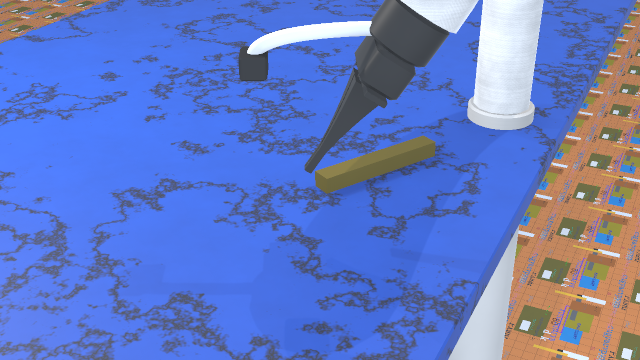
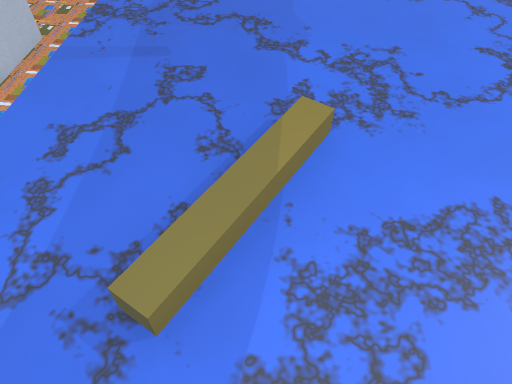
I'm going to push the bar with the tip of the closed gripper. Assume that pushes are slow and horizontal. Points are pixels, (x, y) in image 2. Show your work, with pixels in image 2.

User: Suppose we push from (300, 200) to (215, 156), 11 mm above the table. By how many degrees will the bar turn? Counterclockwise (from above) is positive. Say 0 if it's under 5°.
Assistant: Center of mass: (244, 192)
Looking along the push, its line passes 12 mm right of the center of mass.
Pushing on the right turns it counterclockwise.
Answer: 34
